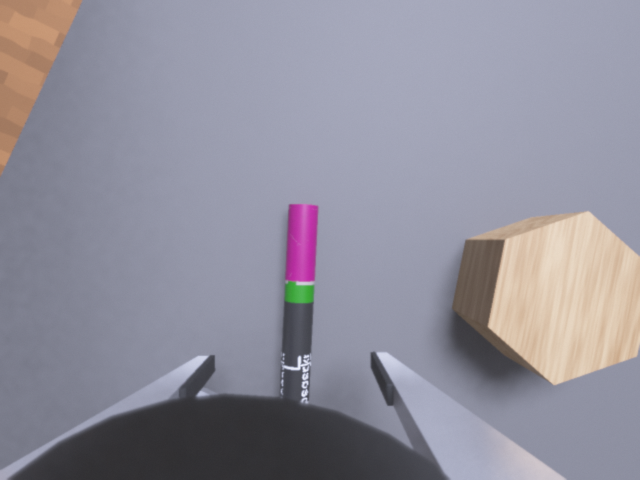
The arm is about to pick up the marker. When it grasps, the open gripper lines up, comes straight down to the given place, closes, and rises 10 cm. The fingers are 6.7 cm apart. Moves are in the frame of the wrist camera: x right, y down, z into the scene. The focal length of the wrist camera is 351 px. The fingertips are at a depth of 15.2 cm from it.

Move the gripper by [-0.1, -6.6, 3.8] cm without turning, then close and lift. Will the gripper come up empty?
No

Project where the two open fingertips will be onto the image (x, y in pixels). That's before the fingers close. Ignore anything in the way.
[235, 215] and [359, 214]

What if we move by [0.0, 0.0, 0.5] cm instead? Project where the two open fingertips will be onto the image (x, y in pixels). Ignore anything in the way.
[218, 357] and [368, 354]

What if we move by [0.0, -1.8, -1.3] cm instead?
[205, 328] and [375, 325]

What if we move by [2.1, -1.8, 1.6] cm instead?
[270, 313] and [410, 311]

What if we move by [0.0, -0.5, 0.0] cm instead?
[215, 351] and [370, 348]

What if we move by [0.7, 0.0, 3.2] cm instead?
[247, 341] and [375, 339]
